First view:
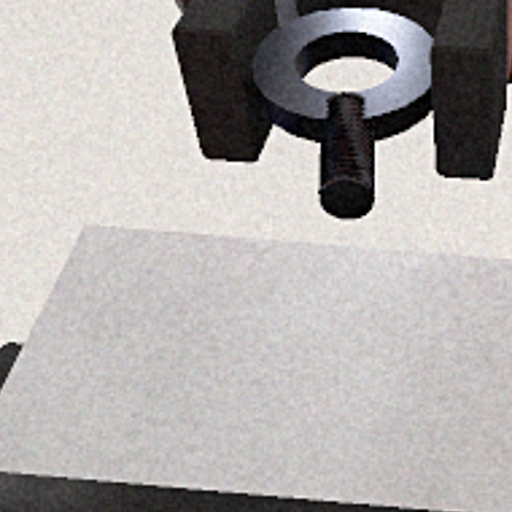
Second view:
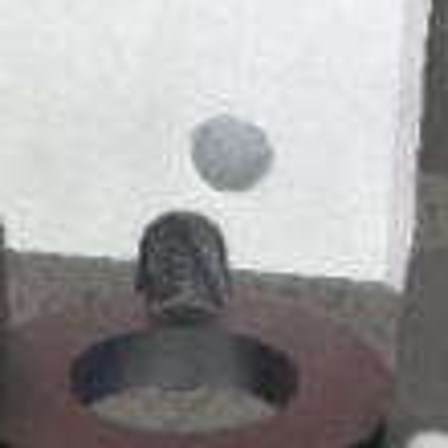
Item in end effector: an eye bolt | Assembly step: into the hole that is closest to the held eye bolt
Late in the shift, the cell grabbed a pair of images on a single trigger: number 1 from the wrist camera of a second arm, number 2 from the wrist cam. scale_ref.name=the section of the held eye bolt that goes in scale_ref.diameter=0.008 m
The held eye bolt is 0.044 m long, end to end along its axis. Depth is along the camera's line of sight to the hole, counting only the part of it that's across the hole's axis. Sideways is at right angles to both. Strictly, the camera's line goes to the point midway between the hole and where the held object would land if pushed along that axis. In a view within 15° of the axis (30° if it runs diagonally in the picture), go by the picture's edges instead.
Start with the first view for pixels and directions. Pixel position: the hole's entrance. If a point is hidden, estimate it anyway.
(305, 362)
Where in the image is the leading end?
(346, 200)
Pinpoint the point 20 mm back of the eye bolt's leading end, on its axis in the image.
(348, 111)
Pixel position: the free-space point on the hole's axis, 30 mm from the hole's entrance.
(351, 200)
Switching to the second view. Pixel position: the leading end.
(182, 249)
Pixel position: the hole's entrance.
(229, 159)
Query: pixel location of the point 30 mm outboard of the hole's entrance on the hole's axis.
(176, 265)
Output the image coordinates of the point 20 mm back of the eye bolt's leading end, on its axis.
(183, 348)
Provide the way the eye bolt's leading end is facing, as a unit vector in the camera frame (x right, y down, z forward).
[-0.09, -0.39, 0.92]
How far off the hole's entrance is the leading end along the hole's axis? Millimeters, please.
28.8 mm
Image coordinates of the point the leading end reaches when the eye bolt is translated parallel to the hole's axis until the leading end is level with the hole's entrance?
(232, 150)
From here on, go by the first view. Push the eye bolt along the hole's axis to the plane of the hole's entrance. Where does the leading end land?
(301, 357)
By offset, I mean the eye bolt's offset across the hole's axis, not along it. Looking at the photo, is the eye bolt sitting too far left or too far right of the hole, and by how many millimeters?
Too far left, 0.6 mm
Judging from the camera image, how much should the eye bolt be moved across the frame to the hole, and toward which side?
0.6 mm toward the right
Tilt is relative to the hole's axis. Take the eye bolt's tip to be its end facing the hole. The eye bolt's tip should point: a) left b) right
a
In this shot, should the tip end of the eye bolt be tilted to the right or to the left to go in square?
It should be tilted to the left.
